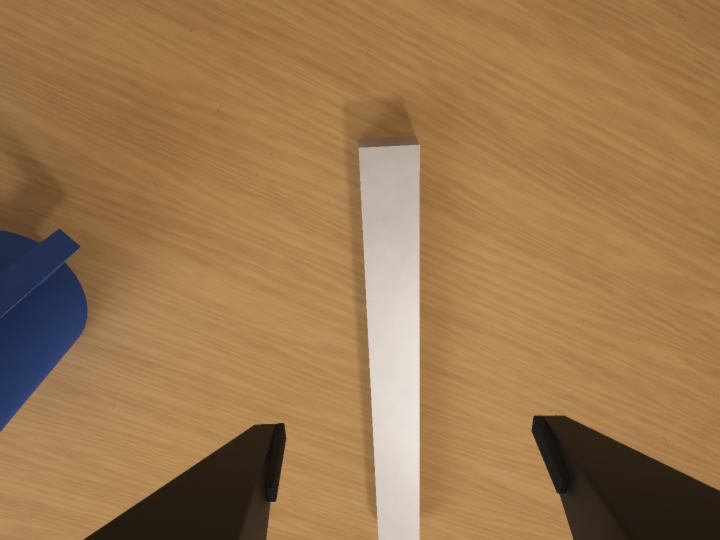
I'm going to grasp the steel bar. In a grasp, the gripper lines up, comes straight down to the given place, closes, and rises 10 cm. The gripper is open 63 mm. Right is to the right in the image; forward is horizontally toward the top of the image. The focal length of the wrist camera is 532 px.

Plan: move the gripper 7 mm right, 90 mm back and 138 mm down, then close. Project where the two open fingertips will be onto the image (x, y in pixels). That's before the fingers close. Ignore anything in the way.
(337, 377) and (448, 373)

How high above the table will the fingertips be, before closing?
8 mm

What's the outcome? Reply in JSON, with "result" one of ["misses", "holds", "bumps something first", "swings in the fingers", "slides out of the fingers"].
{"result": "holds"}

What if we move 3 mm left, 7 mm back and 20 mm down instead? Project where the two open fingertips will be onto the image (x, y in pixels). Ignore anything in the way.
(285, 400) and (499, 394)

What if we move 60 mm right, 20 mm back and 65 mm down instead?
(466, 347) and (631, 342)
